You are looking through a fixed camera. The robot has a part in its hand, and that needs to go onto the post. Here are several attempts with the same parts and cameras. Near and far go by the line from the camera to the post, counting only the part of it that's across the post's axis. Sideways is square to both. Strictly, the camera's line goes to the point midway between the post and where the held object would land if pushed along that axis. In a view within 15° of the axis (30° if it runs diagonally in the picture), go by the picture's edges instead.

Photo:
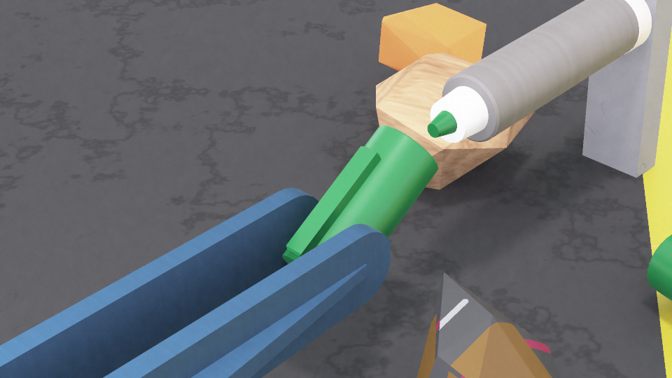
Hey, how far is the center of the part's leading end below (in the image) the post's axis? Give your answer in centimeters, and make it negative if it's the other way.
0.05
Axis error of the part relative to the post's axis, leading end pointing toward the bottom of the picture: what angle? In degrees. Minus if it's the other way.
-22
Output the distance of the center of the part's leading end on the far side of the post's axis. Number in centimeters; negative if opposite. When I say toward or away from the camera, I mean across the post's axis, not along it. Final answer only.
0.22
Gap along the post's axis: 0.68 cm

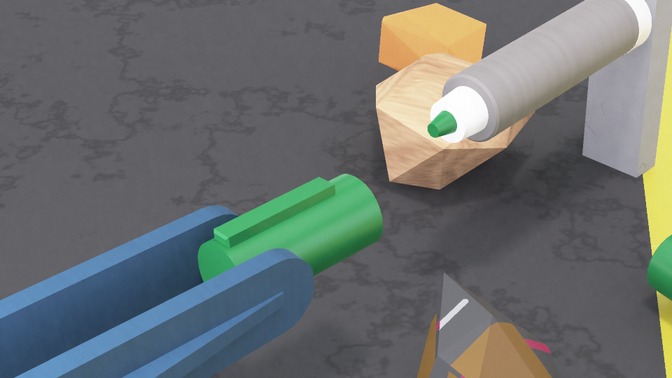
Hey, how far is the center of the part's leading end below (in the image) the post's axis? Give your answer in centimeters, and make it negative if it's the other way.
0.61
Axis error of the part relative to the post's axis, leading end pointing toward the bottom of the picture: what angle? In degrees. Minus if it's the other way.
4
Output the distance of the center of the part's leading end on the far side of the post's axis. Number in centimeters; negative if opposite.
0.37
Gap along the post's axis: 2.69 cm

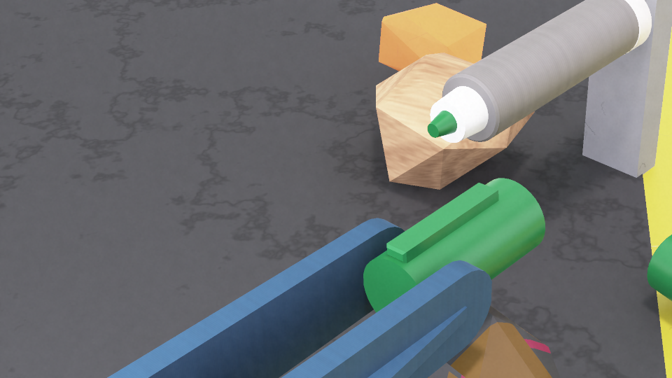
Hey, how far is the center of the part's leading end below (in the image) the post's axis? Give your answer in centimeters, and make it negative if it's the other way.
2.48
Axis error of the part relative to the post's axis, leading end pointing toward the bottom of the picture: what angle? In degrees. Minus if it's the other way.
0
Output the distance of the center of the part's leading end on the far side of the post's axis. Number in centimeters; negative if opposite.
-2.08
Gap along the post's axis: 1.18 cm
